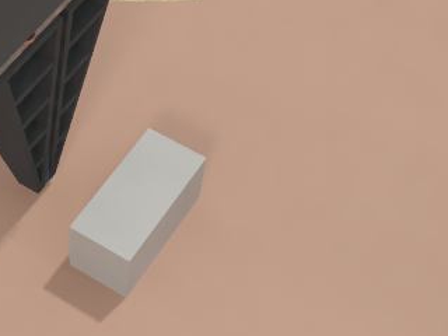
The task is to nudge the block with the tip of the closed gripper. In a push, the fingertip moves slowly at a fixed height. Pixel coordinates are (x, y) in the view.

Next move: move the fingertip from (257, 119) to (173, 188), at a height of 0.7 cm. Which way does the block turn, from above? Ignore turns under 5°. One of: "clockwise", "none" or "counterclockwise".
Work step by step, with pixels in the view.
In the view, it goes mostly left.
The center of mass is at (137, 211). Projected to the push's height, it's at (137, 218).
The push's line passes through the center of mass.
Pushing left, through the center of mass, slides it with almost no turn.
Answer: none
